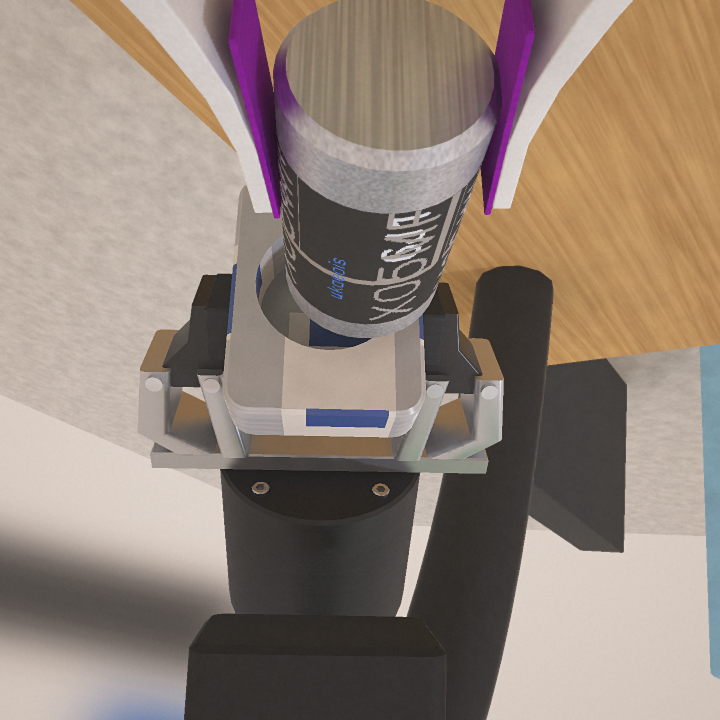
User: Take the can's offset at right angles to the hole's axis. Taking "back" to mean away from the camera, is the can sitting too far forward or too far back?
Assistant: too far forward

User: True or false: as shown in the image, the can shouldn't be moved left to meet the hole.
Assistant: False
